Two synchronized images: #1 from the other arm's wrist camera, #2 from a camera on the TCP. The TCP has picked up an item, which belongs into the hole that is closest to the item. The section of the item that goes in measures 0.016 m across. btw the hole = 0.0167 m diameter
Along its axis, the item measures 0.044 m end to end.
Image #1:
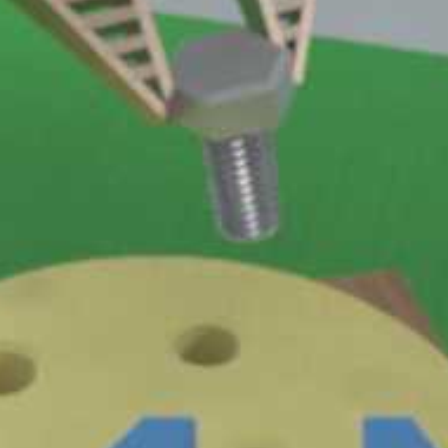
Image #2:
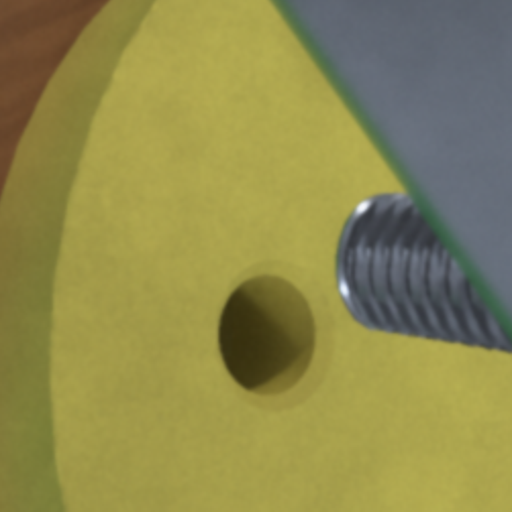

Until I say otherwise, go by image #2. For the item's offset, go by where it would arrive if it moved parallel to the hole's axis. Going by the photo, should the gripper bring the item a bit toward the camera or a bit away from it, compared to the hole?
A bit away from the camera, 7.6 mm.
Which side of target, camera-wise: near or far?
Near.
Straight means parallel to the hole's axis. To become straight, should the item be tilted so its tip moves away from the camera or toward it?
It should be tilted so its tip moves away from the camera.
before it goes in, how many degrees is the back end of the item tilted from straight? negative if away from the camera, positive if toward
-6°
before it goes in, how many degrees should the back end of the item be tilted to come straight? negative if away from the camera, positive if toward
+6°
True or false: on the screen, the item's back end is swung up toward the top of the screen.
False
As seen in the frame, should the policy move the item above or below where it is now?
Below
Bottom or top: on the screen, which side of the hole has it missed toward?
top
